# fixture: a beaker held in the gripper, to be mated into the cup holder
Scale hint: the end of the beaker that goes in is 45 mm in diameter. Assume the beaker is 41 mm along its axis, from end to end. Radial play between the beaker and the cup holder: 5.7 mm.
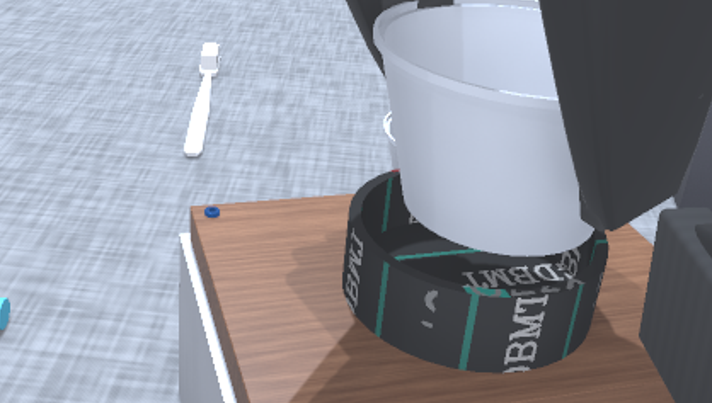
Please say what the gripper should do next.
Shift the beaker 0.0042 m to the left. Then push it straight in.

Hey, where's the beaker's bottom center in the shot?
(497, 204)

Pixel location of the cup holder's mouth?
(476, 222)

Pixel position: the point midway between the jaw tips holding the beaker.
(513, 134)

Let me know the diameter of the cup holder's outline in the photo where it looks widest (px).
238

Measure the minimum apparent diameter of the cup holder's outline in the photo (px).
114

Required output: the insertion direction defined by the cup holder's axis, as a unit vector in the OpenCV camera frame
[-0.06, 0.89, 0.44]

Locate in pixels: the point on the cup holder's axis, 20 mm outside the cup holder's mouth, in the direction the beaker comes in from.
(489, 148)

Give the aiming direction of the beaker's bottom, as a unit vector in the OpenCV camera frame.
[-0.06, 0.89, 0.44]

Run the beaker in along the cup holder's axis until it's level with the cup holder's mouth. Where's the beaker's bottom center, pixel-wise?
(493, 226)

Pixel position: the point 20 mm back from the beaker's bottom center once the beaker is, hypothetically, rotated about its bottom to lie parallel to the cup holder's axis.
(511, 128)
